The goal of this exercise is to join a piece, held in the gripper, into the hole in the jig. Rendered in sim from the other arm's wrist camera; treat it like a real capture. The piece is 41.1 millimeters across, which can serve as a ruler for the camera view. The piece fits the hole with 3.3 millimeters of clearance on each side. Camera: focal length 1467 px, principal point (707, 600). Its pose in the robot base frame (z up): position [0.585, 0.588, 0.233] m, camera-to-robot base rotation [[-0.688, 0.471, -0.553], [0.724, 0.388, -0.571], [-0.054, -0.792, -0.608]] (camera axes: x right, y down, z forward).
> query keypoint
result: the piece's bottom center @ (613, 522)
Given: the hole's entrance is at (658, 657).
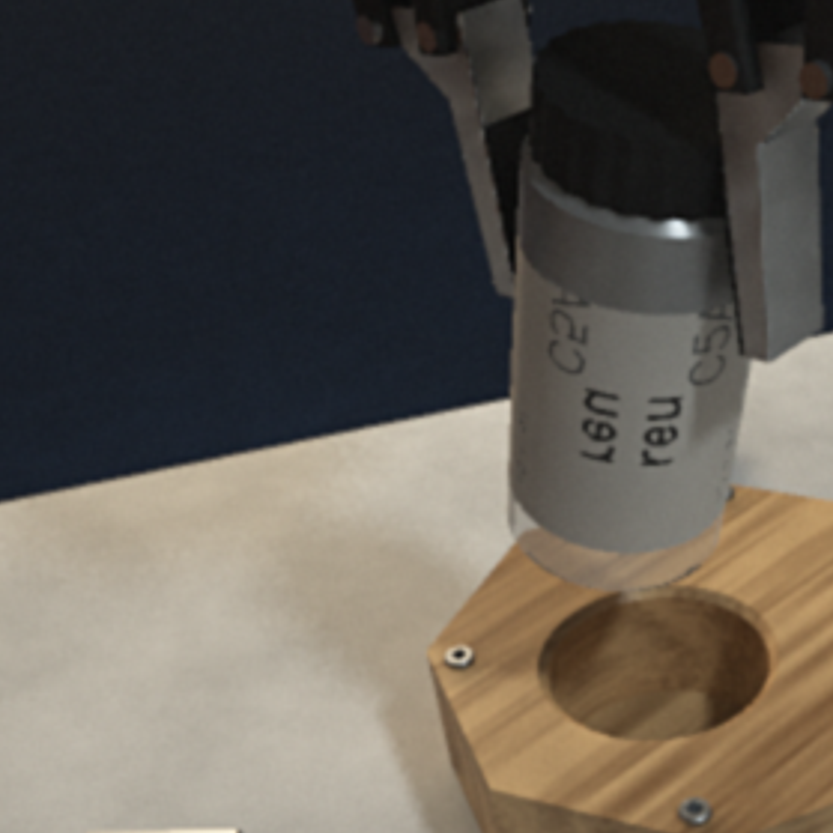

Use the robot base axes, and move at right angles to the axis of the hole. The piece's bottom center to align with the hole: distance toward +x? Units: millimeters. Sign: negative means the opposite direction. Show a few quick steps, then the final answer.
Move to the right ≈ 6.1 mm, along [-0.76, 0.65, 0.00]
Move away from the viewer ≈ 5.7 mm, along [-0.65, -0.76, 0.00]
x: 6.1 × -0.76 + 5.7 × -0.65 = -8.3 mm
Answer: -8.3
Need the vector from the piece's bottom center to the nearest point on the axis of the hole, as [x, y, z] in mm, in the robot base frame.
[-8.3, -0.4, 0.0]
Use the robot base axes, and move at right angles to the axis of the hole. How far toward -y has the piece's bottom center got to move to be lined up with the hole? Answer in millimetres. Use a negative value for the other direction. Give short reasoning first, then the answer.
Move to the right ≈ 6.1 mm, along [-0.76, 0.65, 0.00]
Move away from the viewer ≈ 5.7 mm, along [-0.65, -0.76, 0.00]
y: 6.1 × 0.65 + 5.7 × -0.76 = -0.4 mm
Answer: 0.4
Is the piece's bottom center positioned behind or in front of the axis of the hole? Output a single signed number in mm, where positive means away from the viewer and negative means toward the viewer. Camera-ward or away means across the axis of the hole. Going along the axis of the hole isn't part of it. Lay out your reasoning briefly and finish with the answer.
Bottom at (613, 522), hole at (658, 657)
Gap along the axis ≈ 39.6 mm
Pushed straight in, it lands at (631, 678)
Its miss has a component of 17.4 px toward the viewer
Scale that way ≈ 3.04 px/mm
Offset = 17.4 / 3.04 = 5.7 mm
Answer: -5.7
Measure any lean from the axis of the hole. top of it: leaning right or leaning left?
right
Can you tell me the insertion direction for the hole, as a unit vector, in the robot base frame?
[0.00, 0.00, -1.00]
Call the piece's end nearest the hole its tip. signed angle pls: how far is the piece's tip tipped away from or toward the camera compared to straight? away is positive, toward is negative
+10°
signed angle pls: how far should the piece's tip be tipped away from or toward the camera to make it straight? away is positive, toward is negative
-10°
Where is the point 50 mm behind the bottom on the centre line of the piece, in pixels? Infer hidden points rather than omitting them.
(638, 306)
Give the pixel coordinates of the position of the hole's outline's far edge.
(650, 591)
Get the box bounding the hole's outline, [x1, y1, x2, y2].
[546, 590, 769, 734]
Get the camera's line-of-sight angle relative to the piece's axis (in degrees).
47 degrees
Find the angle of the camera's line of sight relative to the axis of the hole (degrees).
51 degrees
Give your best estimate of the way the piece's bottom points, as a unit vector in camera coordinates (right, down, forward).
[-0.13, 0.69, 0.71]
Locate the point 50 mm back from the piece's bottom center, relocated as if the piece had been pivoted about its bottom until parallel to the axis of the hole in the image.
(586, 282)
